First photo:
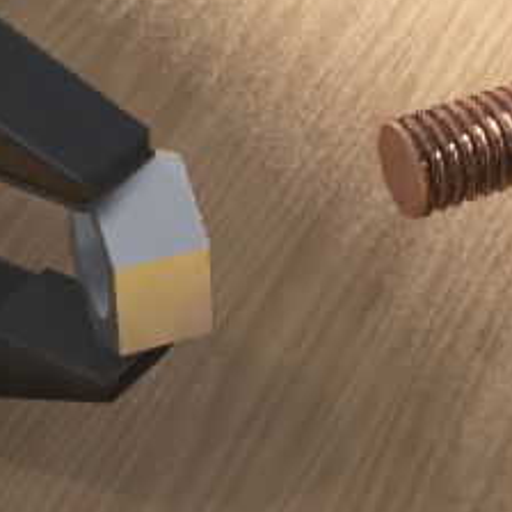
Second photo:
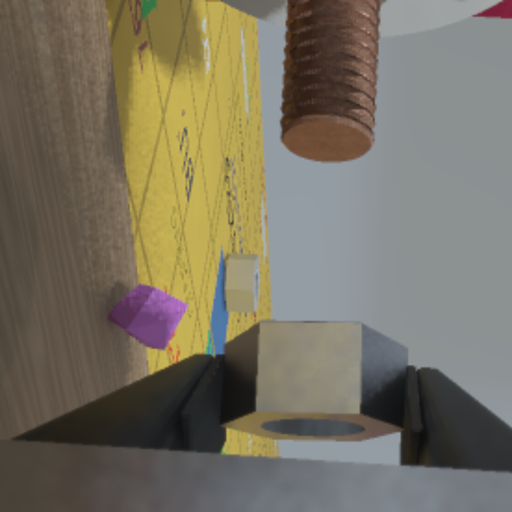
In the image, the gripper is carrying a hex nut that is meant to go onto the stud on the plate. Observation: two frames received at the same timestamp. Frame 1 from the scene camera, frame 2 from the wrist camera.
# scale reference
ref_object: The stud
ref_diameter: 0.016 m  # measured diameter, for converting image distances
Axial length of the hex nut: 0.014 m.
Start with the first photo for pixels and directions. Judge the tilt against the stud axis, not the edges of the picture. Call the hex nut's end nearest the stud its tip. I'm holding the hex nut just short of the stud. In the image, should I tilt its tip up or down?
Up
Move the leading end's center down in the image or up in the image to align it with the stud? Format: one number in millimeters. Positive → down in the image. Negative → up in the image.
-0.1
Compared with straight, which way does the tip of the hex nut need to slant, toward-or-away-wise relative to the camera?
Away from the camera
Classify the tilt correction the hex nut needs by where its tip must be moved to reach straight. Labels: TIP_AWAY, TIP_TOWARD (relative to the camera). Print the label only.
TIP_AWAY
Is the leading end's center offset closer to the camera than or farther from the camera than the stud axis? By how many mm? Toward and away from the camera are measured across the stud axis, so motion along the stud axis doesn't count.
0.1 mm farther
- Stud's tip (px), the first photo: (398,170)
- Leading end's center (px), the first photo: (184,237)
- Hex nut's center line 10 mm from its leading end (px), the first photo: (116,254)
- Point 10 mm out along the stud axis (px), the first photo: (337,189)
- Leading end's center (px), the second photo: (315,344)
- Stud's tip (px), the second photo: (326,143)
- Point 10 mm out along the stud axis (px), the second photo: (323,201)
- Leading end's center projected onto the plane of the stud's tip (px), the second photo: (325,143)
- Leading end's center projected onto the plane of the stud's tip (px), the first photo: (398,171)
